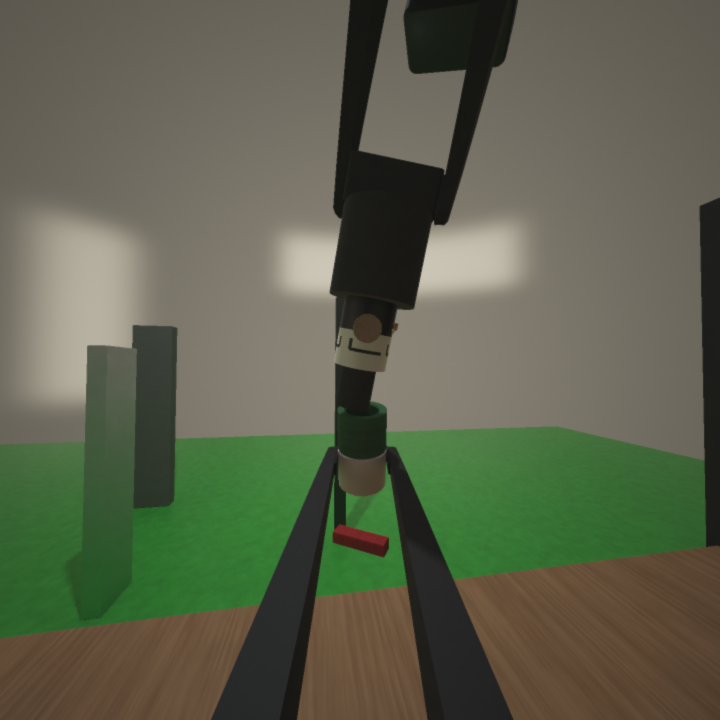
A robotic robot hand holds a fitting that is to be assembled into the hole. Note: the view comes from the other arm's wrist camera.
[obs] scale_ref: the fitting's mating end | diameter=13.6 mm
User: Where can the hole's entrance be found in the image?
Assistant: (362, 409)

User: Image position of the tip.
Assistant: (352, 405)

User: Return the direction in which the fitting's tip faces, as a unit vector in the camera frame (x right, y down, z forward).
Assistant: [-0.18, 0.98, 0.11]

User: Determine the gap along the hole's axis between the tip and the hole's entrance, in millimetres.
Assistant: 3.7 mm

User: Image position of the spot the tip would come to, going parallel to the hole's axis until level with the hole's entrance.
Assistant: (352, 414)

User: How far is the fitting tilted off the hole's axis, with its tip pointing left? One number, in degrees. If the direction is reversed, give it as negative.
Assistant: 11

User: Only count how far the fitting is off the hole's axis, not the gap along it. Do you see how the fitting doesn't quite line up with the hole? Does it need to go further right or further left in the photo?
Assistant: It needs to go further right.

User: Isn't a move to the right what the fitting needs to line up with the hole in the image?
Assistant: Yes

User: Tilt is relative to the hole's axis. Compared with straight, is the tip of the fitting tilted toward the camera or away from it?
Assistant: The tip is tilted 5° toward the camera.

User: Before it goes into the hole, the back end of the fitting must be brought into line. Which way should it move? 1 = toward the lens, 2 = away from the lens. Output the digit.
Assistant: 1

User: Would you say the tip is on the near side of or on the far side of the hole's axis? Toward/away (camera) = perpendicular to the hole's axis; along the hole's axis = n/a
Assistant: Near side

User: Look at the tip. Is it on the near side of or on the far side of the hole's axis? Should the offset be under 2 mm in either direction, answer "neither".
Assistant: Near side
